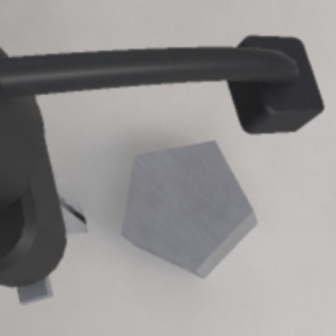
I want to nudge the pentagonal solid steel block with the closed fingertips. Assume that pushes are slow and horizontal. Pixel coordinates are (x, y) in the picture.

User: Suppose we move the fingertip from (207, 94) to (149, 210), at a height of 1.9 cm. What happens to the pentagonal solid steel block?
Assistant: It slides, and turns counterclockwise by about 35° (seen from above).
